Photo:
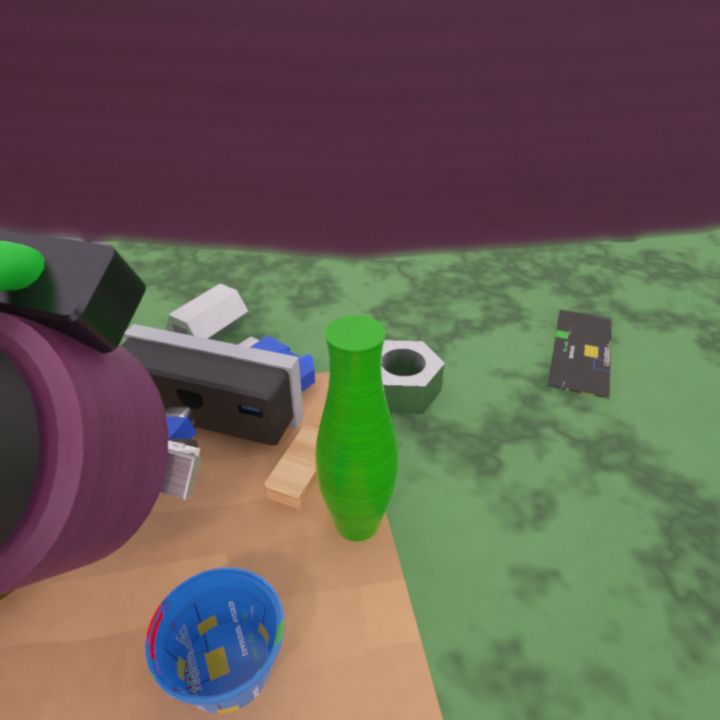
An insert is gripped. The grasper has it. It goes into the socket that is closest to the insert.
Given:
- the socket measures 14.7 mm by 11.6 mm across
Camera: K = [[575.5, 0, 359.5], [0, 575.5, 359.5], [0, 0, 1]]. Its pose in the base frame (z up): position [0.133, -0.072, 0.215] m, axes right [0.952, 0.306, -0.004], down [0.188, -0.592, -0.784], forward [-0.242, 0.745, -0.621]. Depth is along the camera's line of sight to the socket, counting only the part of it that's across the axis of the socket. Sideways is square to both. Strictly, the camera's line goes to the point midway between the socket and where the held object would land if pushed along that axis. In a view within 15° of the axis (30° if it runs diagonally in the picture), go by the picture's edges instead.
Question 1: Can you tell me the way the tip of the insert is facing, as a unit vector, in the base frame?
[0.06, 1.00, 0.01]

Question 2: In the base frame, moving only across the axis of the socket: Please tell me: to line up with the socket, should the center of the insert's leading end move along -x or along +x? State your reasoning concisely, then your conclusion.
Move right ≈ -2.0 mm, along [0.80, 0.00, -0.60]
Move farther from the camera ≈ 0.6 mm, along [-0.60, 0.00, -0.80]
x: -2.0 × 0.8 + 0.6 × -0.6 = -2.0 mm
Final answer: -x

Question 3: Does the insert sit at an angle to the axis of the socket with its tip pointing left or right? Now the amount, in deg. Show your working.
Tip at (182, 413)
10 mm back along its center line: (170, 427)
If it were straight, that would be at (171, 427)
The difference has a component of 0.9 px left
At about 2.21 px/mm, that's 0.9 / 2.21 = 0.4 mm
Its tail end leans asin(0.4 / 10) = 2° that way, so its tip points right
Final answer: right, 2°

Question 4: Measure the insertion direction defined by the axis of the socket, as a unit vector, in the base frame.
[0.00, 1.00, 0.00]

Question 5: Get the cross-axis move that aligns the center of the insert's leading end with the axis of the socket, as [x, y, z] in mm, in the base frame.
[-1.9, 0.0, 0.8]

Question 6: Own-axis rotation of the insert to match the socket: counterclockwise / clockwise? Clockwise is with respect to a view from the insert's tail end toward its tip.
clockwise

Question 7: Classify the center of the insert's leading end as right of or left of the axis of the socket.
right

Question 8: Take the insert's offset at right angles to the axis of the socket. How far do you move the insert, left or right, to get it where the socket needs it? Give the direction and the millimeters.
2.0 mm left

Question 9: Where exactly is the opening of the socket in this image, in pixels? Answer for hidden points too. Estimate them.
(190, 397)

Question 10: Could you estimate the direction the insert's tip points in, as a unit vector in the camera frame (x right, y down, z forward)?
[0.36, -0.59, 0.72]

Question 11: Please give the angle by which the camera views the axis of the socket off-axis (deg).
54°

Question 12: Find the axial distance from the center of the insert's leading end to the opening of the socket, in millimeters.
10.2 mm

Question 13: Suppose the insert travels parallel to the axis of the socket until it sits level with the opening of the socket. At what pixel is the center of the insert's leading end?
(194, 399)

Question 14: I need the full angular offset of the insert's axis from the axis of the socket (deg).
3°
